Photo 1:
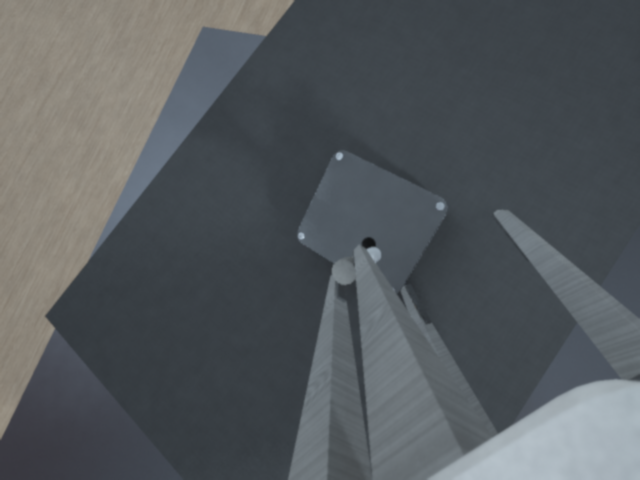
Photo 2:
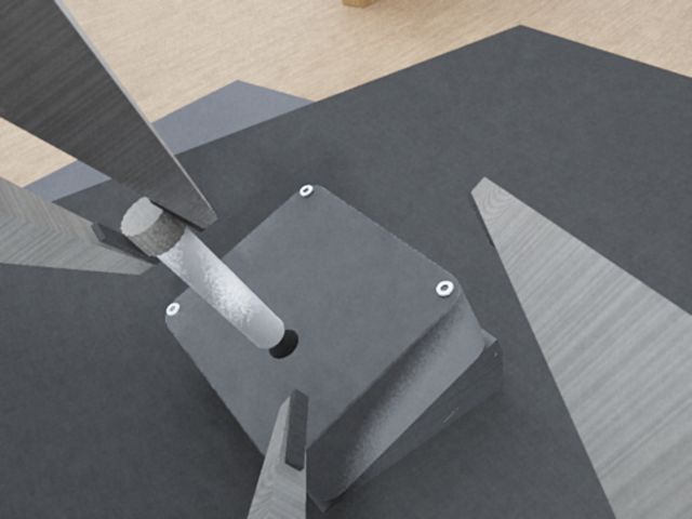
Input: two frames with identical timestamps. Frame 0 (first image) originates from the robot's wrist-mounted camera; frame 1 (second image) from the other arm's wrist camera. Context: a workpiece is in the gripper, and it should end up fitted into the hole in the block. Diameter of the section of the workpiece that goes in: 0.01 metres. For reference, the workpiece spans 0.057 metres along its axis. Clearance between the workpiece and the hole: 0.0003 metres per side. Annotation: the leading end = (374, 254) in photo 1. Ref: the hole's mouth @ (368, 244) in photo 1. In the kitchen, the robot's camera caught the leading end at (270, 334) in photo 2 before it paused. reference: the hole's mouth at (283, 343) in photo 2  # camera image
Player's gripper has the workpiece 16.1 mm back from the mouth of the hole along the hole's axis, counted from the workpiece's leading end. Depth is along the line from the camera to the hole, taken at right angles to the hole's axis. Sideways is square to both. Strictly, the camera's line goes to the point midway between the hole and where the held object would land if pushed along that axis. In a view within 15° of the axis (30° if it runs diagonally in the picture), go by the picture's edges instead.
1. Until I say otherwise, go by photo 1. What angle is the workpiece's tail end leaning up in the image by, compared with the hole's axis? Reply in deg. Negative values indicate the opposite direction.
-2
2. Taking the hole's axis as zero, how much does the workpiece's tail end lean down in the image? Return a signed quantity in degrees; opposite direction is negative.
2
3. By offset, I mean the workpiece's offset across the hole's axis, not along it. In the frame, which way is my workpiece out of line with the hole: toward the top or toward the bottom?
bottom
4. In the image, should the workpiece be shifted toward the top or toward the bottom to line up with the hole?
Toward the top
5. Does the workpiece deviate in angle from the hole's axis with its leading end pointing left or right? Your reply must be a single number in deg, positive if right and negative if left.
2
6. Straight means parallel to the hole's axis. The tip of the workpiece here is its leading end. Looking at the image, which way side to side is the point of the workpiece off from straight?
Right
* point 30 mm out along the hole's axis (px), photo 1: (357, 248)
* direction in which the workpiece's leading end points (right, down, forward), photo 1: [0.38, -0.11, 0.92]
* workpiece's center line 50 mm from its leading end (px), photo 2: (161, 232)
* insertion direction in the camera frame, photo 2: [0.40, 0.60, 0.70]
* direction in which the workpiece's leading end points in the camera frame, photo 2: [0.44, 0.57, 0.70]
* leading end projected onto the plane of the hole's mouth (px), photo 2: (295, 362)
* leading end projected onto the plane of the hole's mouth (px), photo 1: (379, 252)
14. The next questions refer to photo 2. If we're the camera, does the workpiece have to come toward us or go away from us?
away from us
